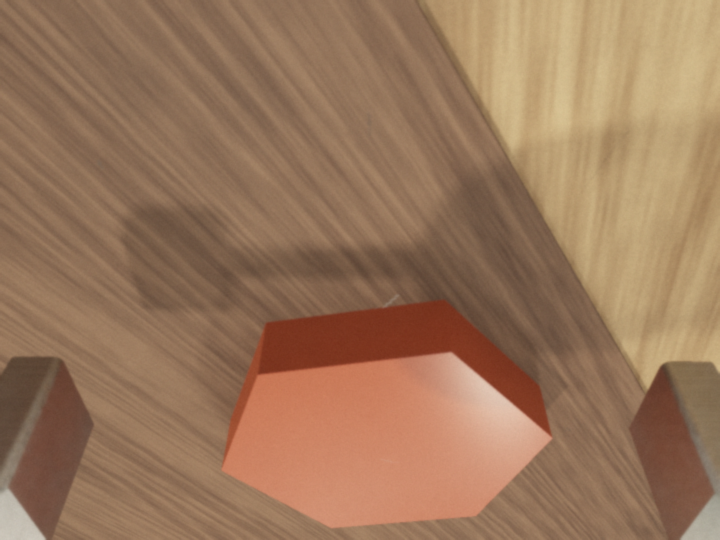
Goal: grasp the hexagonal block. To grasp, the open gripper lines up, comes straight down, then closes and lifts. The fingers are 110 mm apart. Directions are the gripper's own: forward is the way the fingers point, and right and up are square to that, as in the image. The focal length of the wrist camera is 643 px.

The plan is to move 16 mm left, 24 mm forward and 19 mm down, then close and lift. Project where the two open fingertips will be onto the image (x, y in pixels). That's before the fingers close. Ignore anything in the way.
(71, 360) and (523, 363)

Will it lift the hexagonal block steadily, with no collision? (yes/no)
no

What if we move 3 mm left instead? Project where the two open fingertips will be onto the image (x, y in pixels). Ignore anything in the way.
(63, 394) and (627, 398)

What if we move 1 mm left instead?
(76, 394) and (640, 398)

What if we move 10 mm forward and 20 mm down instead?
(120, 411) and (602, 414)
